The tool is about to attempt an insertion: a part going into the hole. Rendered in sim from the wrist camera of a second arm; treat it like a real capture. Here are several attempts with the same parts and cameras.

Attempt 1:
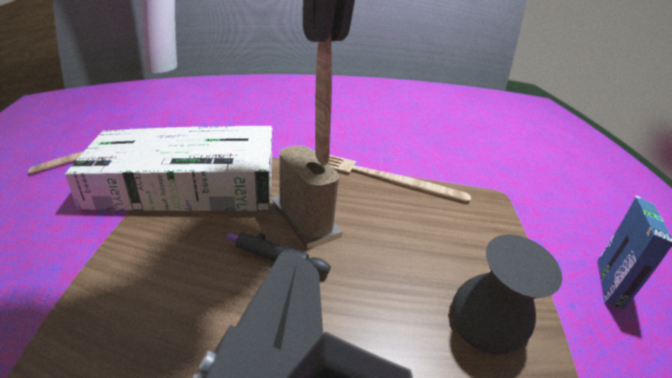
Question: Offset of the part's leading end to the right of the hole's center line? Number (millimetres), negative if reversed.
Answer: 3.7
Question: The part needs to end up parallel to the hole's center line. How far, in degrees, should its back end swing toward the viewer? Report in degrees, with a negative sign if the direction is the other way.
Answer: -10
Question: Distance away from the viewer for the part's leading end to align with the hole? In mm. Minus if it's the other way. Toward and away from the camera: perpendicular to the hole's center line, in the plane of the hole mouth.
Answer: -3.1
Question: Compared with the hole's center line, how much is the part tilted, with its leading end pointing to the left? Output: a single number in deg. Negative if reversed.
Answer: -3
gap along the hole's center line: 2.2 mm

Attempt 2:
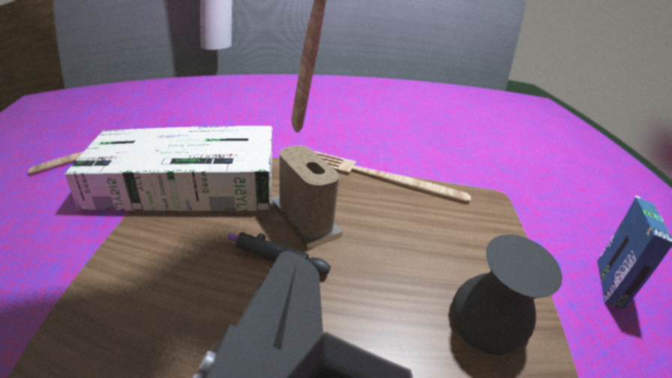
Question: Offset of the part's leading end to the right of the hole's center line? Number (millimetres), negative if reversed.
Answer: -11.8
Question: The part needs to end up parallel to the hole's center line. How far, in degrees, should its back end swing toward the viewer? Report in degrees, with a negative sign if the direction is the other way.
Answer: -4
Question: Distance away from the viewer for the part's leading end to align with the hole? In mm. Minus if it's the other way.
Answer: 0.9
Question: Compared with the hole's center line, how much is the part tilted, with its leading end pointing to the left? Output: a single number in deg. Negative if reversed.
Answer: 7
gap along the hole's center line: 24.0 mm
